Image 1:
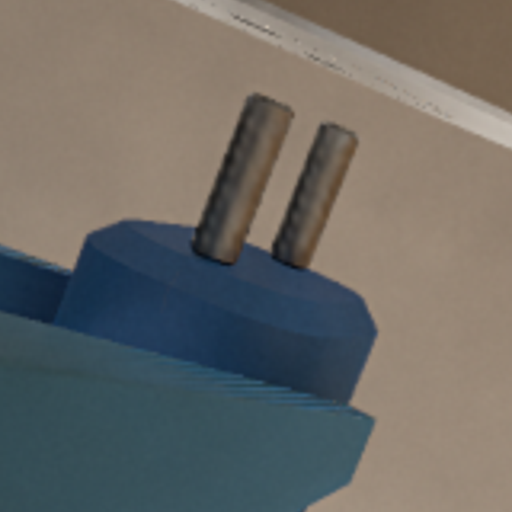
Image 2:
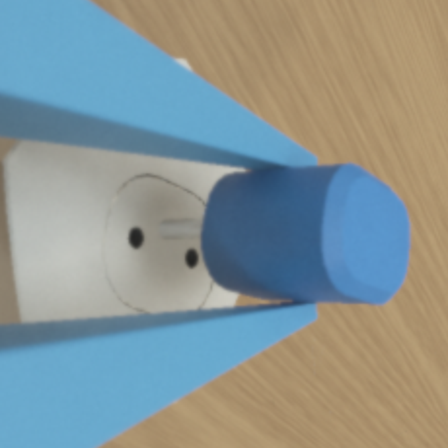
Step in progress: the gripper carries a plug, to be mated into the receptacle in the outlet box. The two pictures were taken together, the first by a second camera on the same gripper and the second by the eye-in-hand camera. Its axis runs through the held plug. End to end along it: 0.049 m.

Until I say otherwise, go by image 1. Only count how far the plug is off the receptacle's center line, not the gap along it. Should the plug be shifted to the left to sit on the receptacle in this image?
Yes
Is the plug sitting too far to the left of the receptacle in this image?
No
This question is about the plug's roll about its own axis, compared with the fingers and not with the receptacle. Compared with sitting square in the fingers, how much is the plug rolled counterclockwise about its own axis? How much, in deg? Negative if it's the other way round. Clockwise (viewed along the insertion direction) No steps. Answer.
-12
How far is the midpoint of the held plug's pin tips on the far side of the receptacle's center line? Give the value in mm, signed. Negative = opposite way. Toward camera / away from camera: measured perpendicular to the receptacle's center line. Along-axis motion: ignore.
2.0
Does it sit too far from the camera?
Yes.
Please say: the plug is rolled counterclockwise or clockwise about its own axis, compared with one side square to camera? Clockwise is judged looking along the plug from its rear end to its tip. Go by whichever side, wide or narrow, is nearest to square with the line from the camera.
counterclockwise
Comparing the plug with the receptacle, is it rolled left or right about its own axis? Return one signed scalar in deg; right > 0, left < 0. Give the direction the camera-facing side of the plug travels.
-2
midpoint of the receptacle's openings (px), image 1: [291, 45]
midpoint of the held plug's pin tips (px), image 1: [310, 114]
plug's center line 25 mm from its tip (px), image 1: [217, 350]
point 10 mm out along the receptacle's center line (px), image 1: [253, 144]
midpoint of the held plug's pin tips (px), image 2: [192, 239]
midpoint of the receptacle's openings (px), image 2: [165, 248]
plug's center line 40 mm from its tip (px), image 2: [339, 237]
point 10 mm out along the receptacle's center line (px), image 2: [196, 248]
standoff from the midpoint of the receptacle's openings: 5.2 mm
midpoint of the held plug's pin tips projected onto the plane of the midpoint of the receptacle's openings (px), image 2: [176, 239]
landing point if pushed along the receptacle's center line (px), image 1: [330, 63]
